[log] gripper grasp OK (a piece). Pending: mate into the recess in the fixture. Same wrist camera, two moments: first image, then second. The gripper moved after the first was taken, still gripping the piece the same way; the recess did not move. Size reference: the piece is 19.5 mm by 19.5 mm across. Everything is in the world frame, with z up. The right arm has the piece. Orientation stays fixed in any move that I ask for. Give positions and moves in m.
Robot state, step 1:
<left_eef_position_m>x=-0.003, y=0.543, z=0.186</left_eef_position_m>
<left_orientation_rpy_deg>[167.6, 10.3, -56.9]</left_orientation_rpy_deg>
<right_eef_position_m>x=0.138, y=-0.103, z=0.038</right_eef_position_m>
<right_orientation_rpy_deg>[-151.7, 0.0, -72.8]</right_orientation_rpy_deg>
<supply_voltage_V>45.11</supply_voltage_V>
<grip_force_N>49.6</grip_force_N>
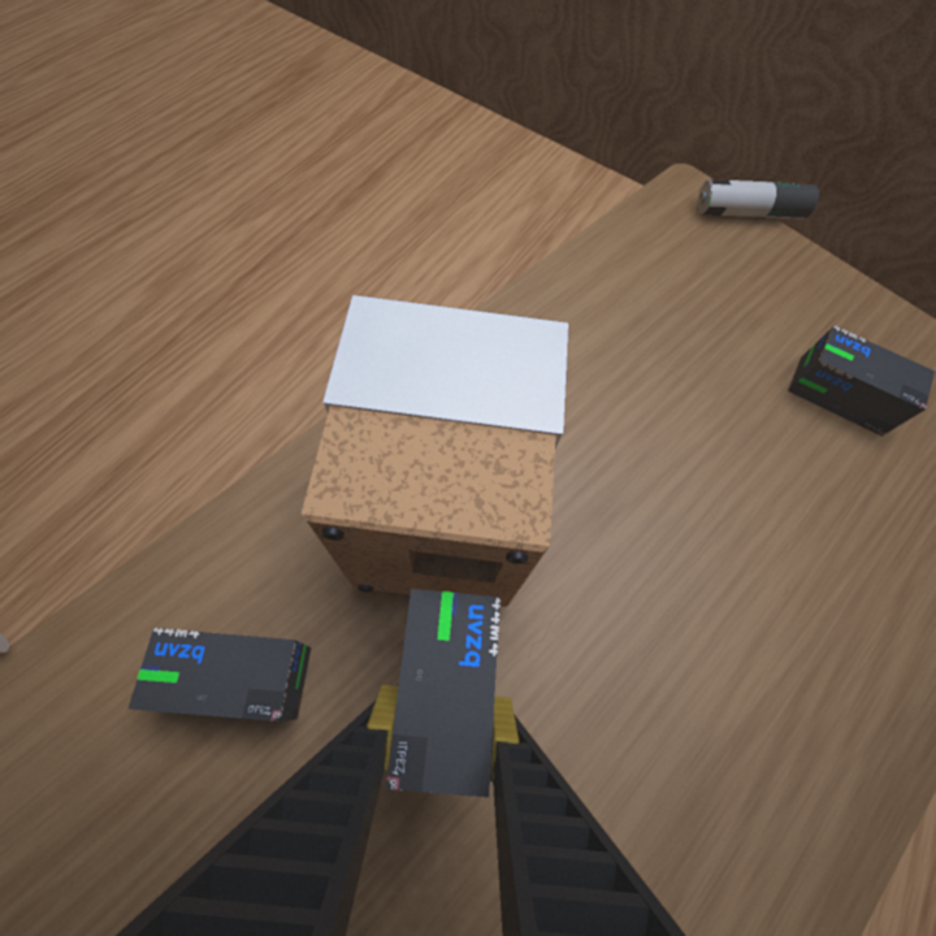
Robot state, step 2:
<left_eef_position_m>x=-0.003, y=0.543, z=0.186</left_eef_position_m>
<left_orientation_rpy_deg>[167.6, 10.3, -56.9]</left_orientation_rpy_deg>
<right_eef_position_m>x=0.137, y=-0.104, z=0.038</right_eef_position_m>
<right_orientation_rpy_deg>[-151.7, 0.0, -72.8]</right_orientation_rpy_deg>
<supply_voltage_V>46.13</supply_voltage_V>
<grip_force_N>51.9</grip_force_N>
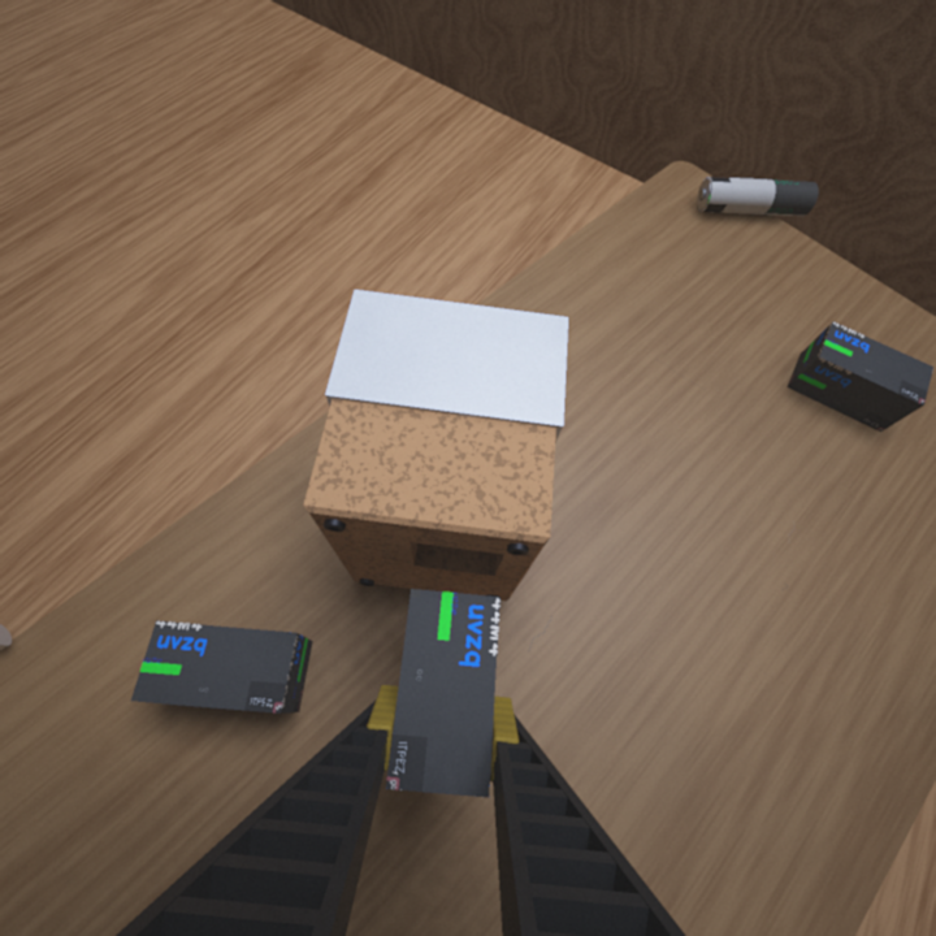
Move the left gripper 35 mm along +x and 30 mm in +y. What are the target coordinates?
x=0.032, y=0.573, z=0.186
